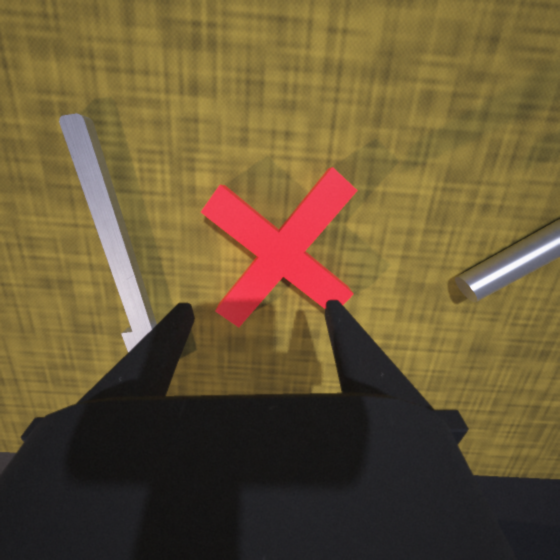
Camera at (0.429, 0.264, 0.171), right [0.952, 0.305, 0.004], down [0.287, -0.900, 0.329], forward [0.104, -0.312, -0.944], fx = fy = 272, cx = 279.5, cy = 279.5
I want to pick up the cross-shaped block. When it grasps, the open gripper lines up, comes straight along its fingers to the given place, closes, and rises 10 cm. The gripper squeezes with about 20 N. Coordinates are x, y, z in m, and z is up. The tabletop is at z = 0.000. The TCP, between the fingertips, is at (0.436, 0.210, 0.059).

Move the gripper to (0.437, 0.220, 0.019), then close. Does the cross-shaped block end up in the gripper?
No

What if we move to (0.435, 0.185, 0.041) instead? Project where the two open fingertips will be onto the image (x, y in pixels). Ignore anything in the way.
(190, 335) and (300, 333)

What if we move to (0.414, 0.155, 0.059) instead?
(127, 392) and (245, 390)

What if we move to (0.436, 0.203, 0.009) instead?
(214, 286) and (308, 284)

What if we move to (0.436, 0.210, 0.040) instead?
(203, 295) and (319, 293)

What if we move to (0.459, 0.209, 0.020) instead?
(249, 295) and (349, 293)

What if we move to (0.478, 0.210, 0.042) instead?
(280, 318) and (393, 316)
